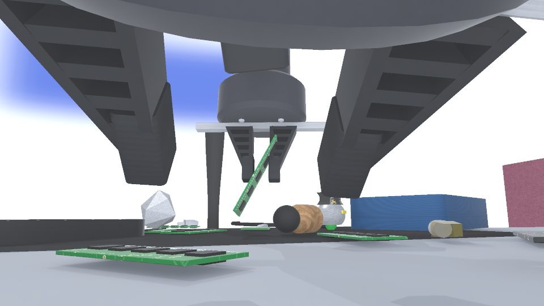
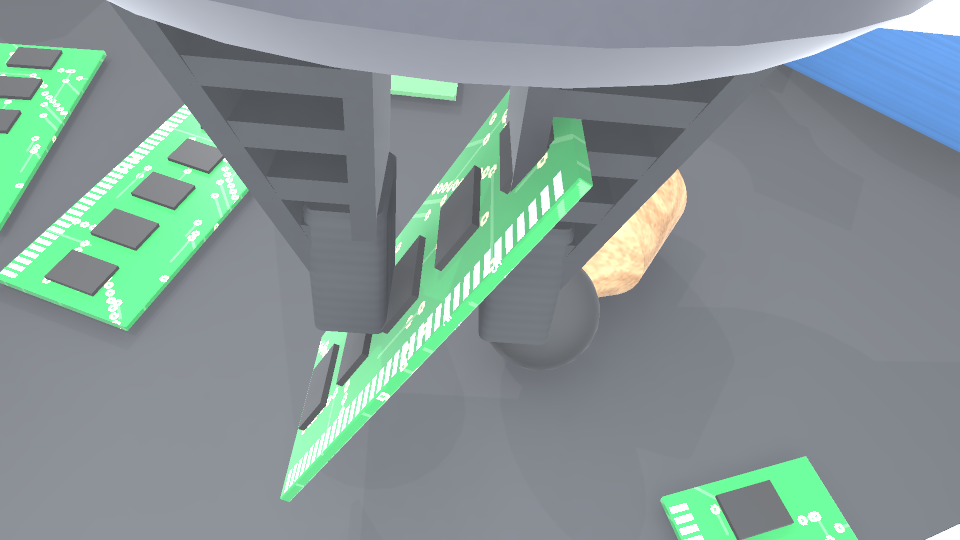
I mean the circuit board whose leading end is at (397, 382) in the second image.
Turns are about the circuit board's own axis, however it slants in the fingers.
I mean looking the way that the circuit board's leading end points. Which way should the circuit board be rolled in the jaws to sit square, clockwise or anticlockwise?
clockwise

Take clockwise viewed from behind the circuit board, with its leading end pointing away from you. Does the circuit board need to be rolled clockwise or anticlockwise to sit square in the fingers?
clockwise

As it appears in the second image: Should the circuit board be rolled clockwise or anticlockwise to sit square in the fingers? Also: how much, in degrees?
anticlockwise, 28 degrees

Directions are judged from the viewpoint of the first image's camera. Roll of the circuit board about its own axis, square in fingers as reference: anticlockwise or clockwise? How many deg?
clockwise, 28 degrees
